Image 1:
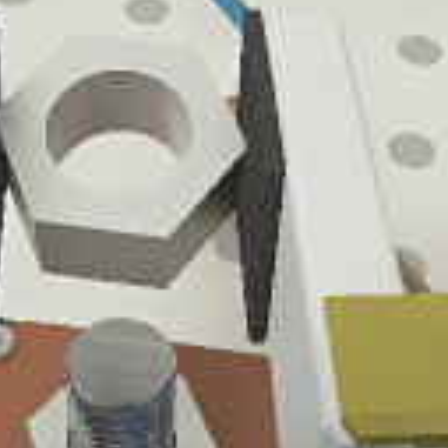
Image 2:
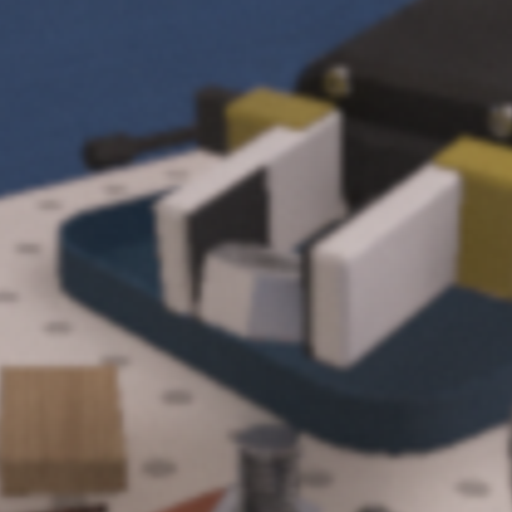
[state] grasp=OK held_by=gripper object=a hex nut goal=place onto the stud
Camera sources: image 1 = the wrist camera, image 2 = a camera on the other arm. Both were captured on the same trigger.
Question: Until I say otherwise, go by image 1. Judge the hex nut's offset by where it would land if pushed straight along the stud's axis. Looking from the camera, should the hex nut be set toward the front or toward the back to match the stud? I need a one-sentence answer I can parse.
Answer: It should be set toward the front.

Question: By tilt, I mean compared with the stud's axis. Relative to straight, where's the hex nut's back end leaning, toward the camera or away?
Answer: It's leaning toward the camera.

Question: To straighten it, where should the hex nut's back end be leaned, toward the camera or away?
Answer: It should be leaned away from the camera.
